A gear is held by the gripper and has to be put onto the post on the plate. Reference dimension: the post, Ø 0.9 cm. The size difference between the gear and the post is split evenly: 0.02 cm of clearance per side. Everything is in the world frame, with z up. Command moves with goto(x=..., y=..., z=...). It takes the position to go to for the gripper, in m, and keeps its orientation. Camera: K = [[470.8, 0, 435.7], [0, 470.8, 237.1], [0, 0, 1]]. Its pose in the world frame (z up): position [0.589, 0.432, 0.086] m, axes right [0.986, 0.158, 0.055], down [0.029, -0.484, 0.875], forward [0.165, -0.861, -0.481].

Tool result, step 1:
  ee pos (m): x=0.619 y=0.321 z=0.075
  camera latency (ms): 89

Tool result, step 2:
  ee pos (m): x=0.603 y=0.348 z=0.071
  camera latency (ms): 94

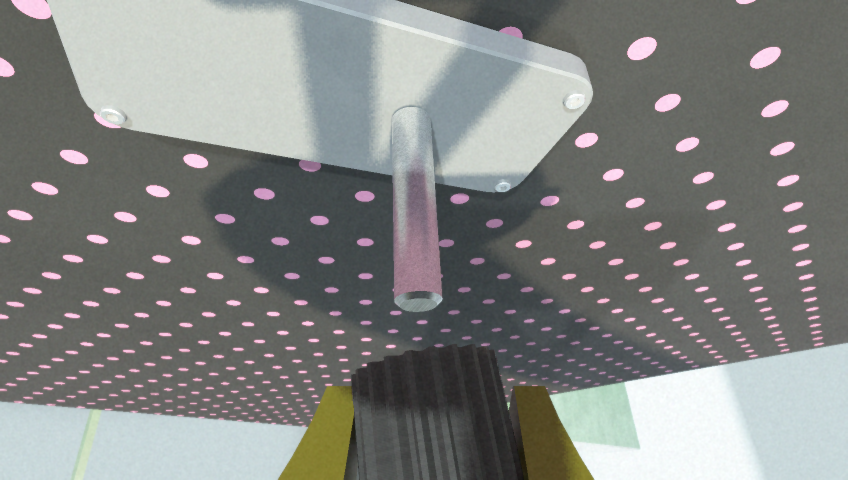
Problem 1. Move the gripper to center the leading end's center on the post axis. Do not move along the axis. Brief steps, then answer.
Now at x=0.603 y=0.348 z=0.071
Move by x=0.000 y=-0.001 z=0.000
x: 0.603 + 0.000 = 0.603
y: 0.348 - 0.001 = 0.347
z: 0.071 + 0.000 = 0.071
Final answer: goto(x=0.603, y=0.347, z=0.071)

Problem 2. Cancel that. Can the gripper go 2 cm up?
goto(x=0.603, y=0.348, z=0.091)

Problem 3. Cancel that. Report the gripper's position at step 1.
x=0.619 y=0.321 z=0.075
